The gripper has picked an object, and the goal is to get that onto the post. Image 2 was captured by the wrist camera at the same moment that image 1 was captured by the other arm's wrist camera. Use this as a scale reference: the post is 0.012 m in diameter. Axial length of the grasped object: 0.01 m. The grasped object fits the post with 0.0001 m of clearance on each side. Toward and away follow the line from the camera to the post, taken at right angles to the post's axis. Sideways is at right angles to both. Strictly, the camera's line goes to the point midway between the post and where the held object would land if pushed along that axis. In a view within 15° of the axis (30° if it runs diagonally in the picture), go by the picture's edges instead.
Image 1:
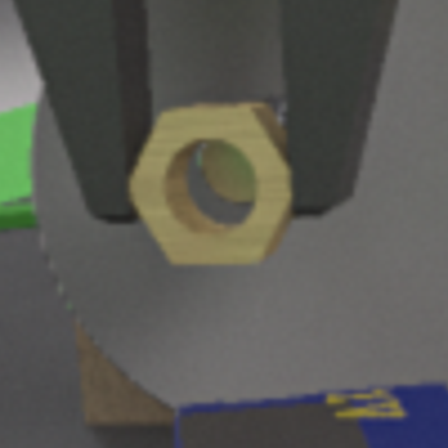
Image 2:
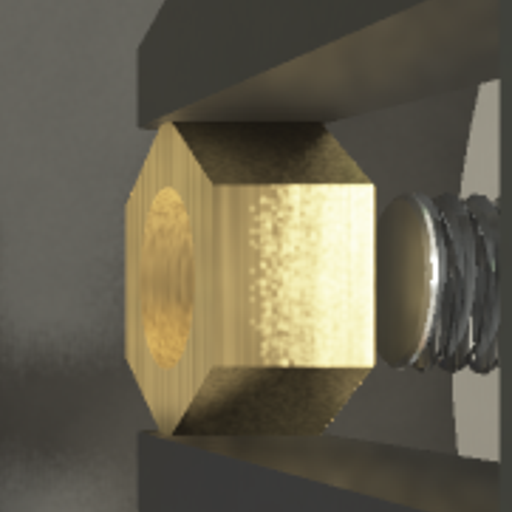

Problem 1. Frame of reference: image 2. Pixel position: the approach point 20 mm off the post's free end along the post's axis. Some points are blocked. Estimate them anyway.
(86, 270)
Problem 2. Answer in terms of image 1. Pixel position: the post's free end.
(240, 161)
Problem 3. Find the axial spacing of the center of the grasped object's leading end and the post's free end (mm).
4.4 mm
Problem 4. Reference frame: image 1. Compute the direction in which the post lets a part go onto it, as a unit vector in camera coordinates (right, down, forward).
[0.29, -0.29, 0.91]
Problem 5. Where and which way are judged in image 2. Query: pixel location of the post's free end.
(394, 281)
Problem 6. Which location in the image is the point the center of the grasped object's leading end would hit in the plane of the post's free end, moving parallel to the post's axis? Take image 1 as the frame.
(240, 173)
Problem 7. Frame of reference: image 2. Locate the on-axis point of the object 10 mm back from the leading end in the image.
(168, 278)
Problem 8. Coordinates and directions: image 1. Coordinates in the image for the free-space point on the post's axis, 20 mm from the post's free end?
(193, 188)
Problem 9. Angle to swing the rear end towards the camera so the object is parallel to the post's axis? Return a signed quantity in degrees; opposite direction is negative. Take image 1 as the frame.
-4
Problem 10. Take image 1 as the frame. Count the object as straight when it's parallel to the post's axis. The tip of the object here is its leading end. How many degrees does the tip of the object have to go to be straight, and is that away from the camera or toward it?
4°, toward the camera
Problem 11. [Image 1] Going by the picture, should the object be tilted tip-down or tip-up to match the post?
tip-up
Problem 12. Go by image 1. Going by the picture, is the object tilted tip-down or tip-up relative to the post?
tip-down
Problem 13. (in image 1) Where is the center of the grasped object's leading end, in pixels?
(231, 179)
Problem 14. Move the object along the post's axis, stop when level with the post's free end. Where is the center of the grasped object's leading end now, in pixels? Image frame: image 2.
(385, 281)
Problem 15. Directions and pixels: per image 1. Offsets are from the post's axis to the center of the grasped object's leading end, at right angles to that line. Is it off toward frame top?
No
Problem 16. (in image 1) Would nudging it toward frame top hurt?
No
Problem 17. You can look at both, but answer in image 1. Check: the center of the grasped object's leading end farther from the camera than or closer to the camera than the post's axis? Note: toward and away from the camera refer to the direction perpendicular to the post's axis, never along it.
Farther
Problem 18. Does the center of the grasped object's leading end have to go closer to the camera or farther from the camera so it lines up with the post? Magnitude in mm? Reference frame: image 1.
Closer, 0.8 mm
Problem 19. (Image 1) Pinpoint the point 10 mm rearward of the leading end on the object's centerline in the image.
(210, 187)
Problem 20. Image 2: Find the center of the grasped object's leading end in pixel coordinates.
(317, 278)
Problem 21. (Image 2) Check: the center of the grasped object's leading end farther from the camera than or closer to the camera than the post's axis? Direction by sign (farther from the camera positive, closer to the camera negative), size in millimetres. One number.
1.7
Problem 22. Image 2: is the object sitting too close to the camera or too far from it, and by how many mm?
too far from the camera, 1.7 mm
